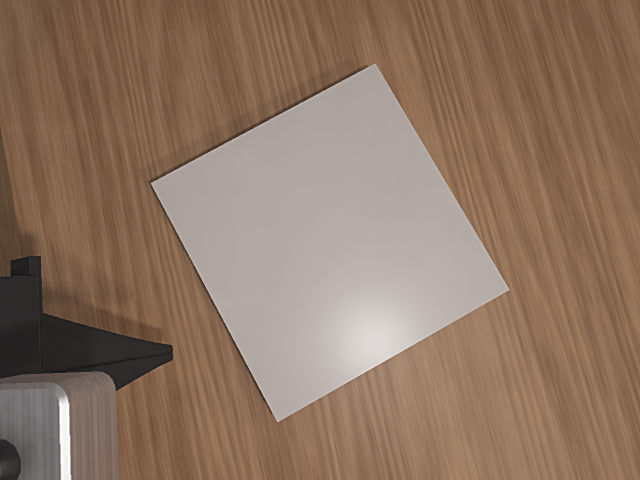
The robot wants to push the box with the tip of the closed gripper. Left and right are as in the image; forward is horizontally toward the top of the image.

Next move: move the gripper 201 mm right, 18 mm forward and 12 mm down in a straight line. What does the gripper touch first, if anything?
Nothing
